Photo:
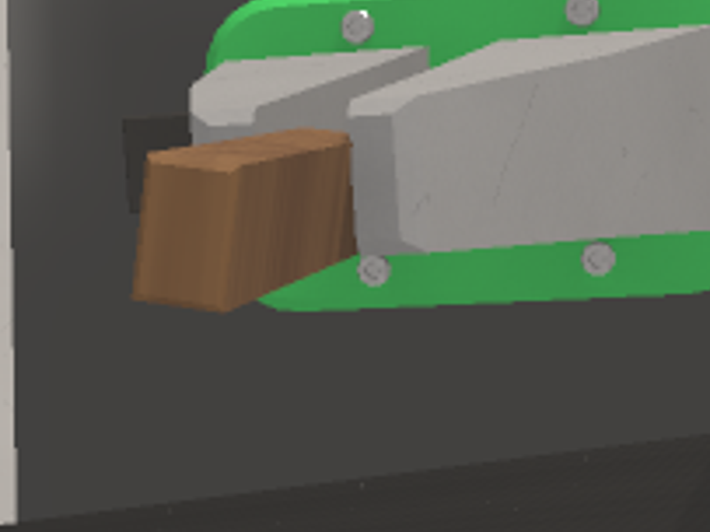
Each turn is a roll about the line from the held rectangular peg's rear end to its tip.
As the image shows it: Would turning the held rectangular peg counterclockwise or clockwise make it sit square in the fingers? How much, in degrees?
counterclockwise, 11 deg

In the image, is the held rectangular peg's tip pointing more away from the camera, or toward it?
toward

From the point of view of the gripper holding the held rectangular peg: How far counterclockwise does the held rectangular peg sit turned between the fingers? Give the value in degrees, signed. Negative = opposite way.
11
